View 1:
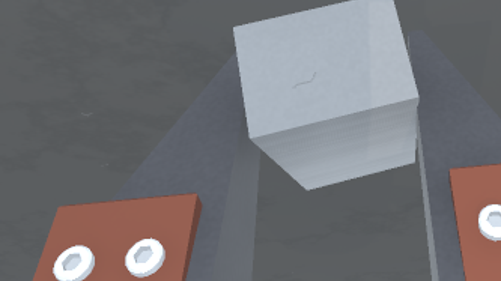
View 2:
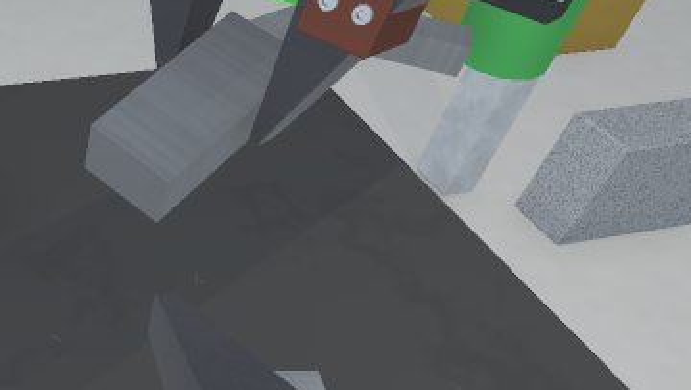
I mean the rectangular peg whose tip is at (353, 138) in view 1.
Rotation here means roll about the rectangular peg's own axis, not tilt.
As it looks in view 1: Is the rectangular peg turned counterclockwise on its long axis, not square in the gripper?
yes
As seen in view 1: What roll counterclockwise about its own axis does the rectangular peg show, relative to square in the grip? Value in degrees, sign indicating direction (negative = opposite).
8.9
